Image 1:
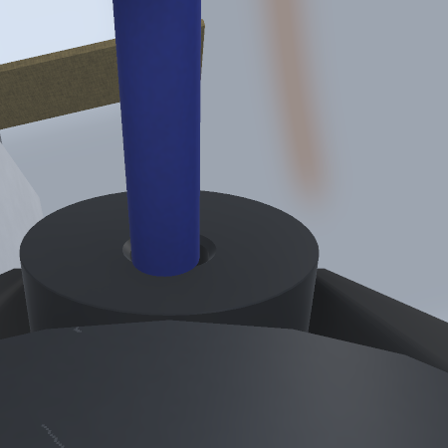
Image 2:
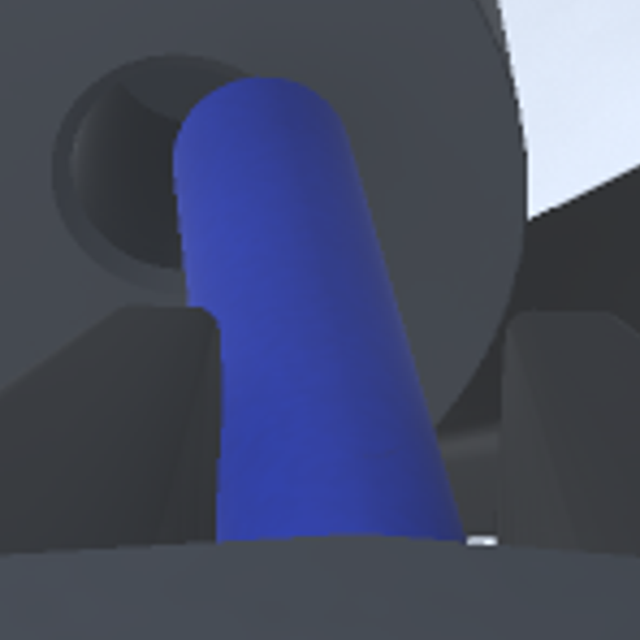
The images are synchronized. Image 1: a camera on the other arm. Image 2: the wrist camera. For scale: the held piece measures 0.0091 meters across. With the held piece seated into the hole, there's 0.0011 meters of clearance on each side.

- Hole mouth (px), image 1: (169, 248)
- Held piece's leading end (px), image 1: (165, 257)
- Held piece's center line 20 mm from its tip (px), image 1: (160, 107)
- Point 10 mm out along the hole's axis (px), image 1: (169, 179)
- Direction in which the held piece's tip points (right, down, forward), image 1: [0.03, 0.83, 0.56]
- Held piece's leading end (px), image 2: (262, 161)
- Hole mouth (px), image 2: (180, 177)
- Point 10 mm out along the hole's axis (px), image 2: (169, 261)
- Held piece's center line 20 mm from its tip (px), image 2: (297, 335)
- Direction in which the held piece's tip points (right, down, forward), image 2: [-0.11, -0.49, 0.87]
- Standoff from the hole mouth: 0.6 mm
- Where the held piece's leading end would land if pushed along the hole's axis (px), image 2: (262, 156)
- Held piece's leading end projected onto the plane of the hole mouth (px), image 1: (165, 261)
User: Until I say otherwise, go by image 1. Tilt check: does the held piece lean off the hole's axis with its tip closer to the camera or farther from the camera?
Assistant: Farther
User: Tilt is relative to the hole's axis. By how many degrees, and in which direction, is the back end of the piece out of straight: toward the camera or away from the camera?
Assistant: 6°, toward the camera
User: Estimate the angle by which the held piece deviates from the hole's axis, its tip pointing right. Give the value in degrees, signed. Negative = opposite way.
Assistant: 1
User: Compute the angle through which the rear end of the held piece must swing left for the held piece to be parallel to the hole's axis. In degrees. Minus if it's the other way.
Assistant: -1
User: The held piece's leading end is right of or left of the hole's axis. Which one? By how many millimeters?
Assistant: 0.5 mm left
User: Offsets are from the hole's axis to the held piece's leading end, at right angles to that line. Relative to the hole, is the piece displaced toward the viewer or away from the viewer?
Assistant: Toward the viewer
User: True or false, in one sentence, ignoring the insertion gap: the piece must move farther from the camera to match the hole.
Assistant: True, it must move farther from the camera.
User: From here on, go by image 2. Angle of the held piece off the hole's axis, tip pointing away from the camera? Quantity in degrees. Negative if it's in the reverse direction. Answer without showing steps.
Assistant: 1
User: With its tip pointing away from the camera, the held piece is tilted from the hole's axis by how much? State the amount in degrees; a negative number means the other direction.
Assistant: 1
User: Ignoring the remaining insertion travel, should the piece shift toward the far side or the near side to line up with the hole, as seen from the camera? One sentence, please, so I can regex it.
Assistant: It should shift toward the far side.
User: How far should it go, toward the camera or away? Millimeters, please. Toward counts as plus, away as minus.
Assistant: -1.6 mm
